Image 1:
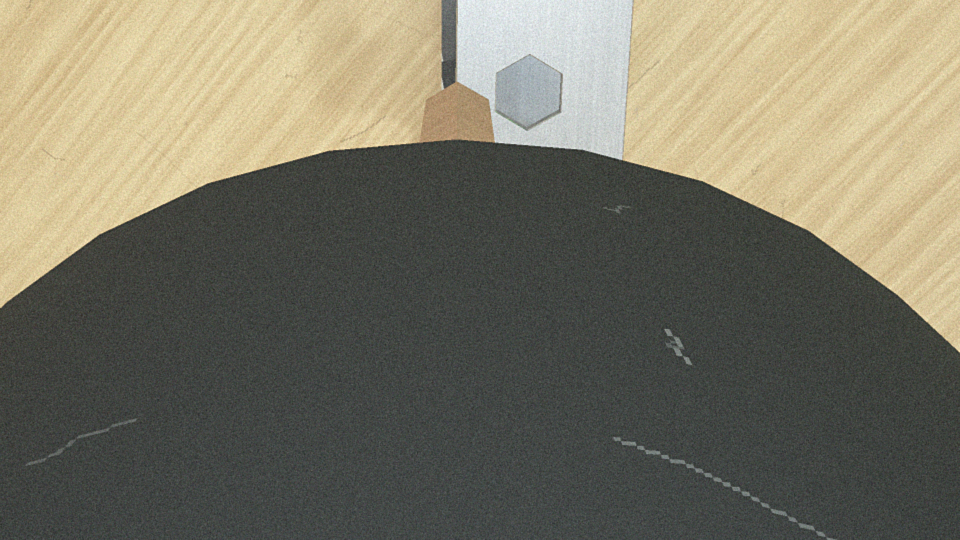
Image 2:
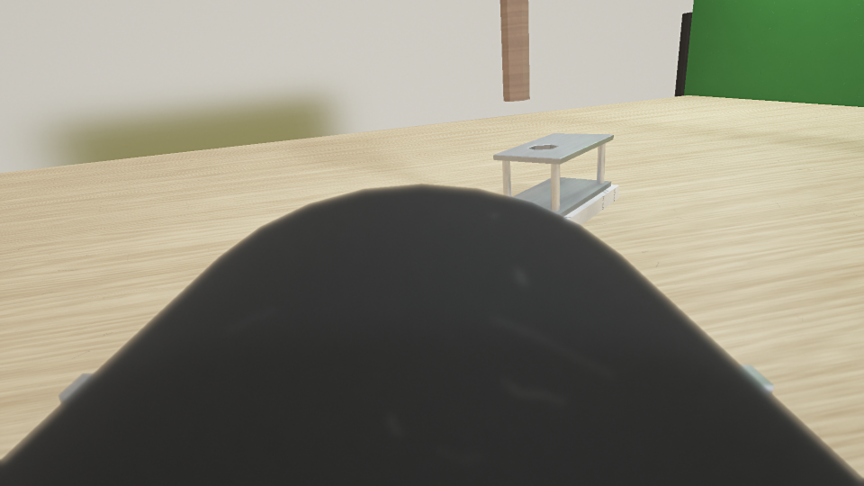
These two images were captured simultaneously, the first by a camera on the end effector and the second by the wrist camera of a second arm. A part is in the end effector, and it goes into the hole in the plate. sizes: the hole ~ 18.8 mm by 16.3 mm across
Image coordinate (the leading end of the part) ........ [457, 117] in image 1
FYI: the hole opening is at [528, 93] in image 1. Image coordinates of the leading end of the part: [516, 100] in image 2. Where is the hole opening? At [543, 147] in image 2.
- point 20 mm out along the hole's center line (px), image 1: [534, 109]
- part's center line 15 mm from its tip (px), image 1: [457, 132]
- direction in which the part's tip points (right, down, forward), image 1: [-0.02, -0.35, 0.94]
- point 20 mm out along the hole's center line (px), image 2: [542, 113]
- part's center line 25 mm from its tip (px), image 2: [515, 57]
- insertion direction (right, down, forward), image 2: [0.09, 0.93, 0.36]
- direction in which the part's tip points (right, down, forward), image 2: [0.09, 0.93, 0.36]
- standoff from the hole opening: 28 mm
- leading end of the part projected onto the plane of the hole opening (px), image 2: [517, 146]
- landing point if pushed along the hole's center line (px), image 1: [457, 93]

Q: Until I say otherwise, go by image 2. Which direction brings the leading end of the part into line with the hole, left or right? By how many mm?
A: right, 16 mm

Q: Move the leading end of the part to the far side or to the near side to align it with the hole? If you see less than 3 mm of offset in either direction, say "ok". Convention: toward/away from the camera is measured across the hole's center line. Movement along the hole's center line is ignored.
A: near side

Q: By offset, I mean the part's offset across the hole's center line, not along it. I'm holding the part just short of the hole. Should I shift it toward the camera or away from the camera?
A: I should shift it toward the camera.
